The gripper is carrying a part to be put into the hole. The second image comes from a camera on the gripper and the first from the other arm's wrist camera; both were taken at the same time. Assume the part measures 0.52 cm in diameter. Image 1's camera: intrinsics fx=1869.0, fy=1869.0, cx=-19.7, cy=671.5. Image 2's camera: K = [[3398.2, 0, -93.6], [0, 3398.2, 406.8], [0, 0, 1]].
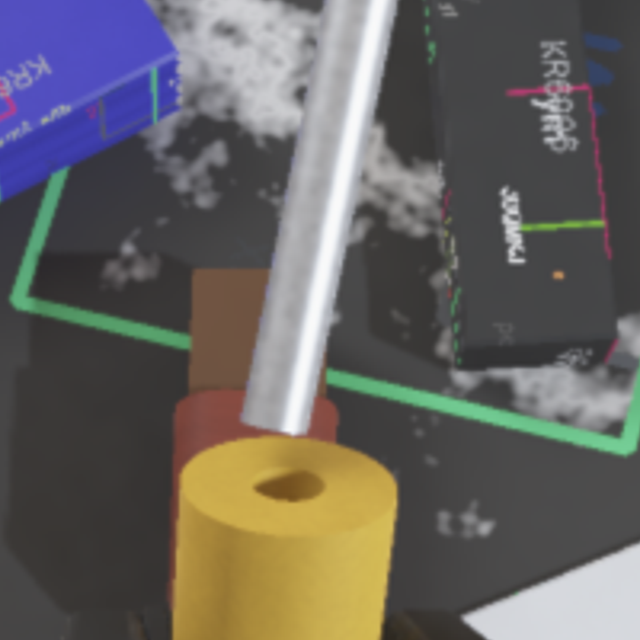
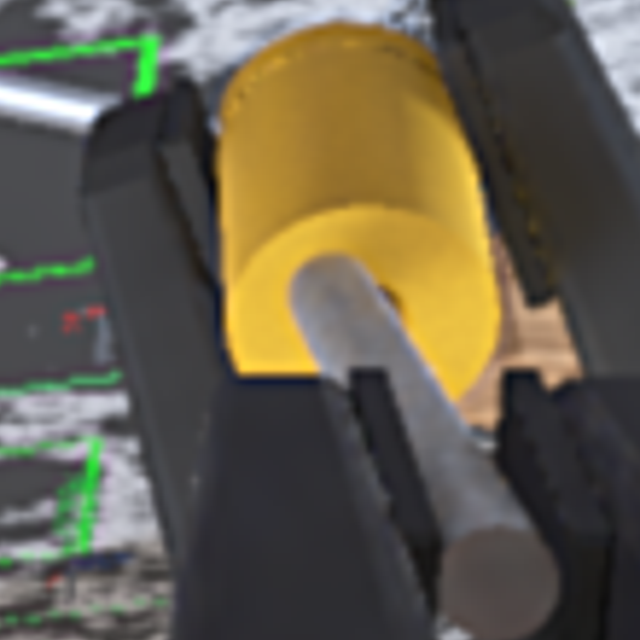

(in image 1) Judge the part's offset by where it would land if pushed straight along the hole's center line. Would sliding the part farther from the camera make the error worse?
Yes

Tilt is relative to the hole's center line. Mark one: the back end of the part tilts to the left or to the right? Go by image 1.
right

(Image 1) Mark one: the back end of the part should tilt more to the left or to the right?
left

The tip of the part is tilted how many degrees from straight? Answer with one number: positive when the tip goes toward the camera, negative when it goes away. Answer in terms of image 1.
+20.3°

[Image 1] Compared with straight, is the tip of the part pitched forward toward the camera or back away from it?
The tip is pitched forward toward the camera.
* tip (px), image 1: (273,426)
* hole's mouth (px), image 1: (288,484)
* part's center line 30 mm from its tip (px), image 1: (356,22)
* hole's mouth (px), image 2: (363,322)
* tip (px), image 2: (330,294)
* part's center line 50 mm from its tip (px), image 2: (456,514)
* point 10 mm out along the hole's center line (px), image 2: (374,416)
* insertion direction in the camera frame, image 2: [0.05, -0.57, 0.82]
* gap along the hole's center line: 3 mm
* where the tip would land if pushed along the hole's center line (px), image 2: (328,270)
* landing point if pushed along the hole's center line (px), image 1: (271,458)

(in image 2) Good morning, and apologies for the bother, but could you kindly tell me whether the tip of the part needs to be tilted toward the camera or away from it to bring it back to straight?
Toward

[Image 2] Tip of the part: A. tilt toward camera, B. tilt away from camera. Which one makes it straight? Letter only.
A
